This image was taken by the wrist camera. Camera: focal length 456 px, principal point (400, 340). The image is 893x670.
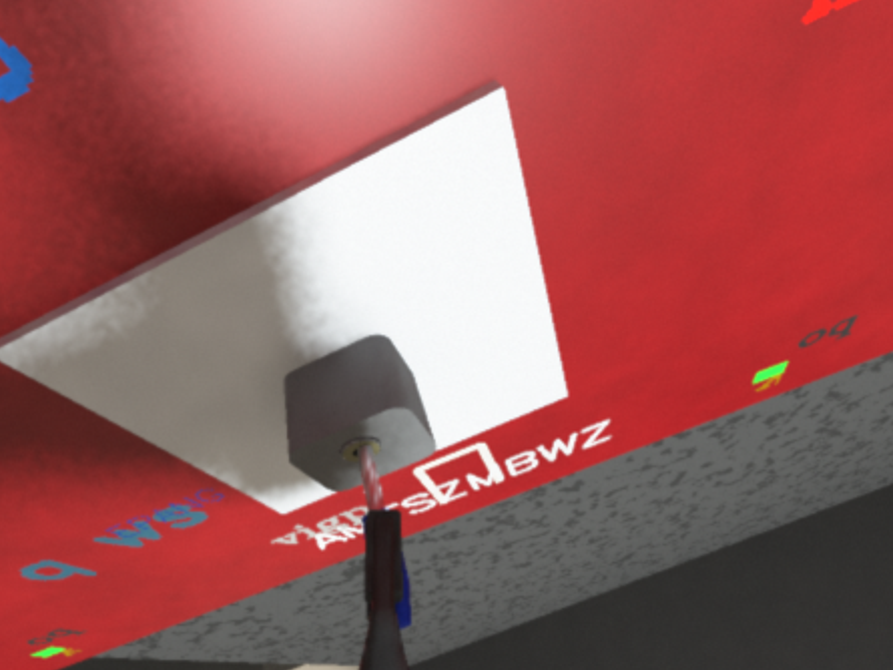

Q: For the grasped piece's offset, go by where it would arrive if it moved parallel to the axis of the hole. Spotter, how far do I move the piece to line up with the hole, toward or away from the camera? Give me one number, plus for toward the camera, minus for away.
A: -2 mm

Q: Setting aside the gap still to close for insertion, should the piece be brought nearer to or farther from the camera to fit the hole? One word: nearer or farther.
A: farther

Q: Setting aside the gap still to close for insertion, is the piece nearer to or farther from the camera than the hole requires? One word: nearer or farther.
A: nearer

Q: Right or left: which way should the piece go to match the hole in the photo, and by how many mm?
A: Left, 1 mm

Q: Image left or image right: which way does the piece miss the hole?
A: Image right
